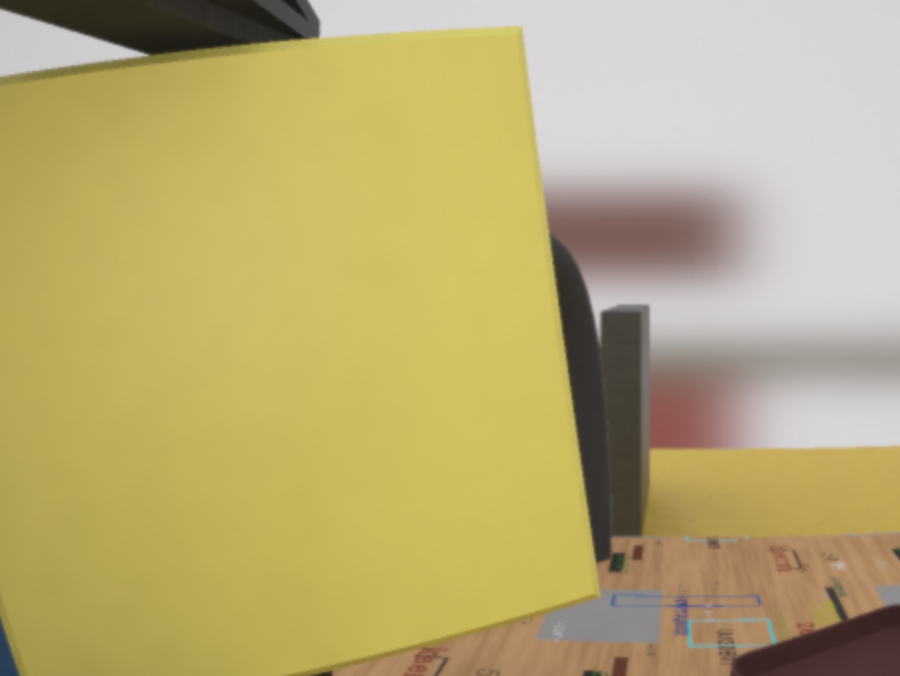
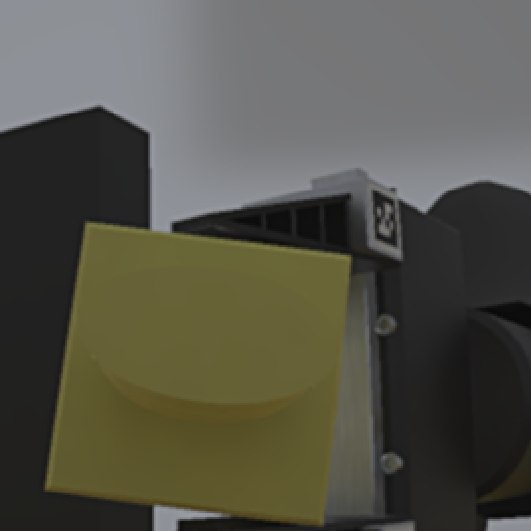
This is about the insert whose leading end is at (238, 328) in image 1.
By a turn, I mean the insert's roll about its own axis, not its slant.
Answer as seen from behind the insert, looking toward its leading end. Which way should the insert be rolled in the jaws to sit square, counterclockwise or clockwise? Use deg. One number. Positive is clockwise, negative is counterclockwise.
8.4
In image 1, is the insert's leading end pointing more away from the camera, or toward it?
Away
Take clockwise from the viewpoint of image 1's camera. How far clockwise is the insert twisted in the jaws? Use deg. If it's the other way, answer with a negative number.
-8.4
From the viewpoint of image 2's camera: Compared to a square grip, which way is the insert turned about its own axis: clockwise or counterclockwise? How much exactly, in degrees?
8.4 degrees clockwise
